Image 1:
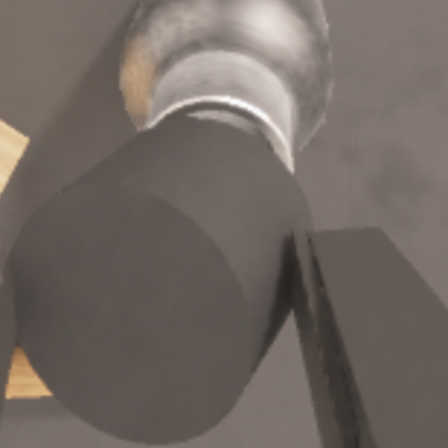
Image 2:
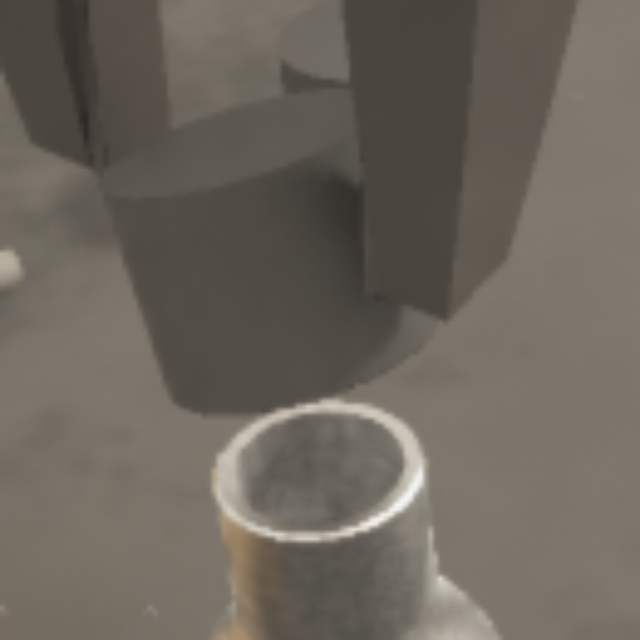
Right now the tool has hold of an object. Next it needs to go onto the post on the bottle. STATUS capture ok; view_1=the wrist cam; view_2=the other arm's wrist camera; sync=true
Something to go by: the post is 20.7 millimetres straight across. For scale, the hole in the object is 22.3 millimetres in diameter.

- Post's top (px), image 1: [213, 170]
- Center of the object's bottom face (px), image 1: [206, 225]
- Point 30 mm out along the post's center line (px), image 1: [195, 315]
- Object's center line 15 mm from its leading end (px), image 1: [151, 284]
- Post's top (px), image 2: [318, 465]
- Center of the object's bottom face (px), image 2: [304, 353]
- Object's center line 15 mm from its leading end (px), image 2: [259, 206]
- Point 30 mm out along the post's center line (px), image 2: [284, 210]
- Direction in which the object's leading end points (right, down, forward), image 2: [0.25, 0.91, 0.33]
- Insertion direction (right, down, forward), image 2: [0.06, 0.81, 0.58]
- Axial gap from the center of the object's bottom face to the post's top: 14 mm
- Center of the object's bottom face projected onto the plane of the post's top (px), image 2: [319, 464]
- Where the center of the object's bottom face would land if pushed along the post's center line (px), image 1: [213, 169]

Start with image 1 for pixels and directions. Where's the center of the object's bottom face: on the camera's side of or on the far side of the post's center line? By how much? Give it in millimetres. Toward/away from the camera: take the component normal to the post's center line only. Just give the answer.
0 mm

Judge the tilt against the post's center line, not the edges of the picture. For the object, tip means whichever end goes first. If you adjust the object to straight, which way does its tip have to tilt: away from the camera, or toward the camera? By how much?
Toward the camera, 4.2 degrees

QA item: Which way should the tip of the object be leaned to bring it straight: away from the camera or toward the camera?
The tip should be leaned 4.2° toward the camera.

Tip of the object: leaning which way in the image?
Right

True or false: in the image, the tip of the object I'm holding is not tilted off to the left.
True
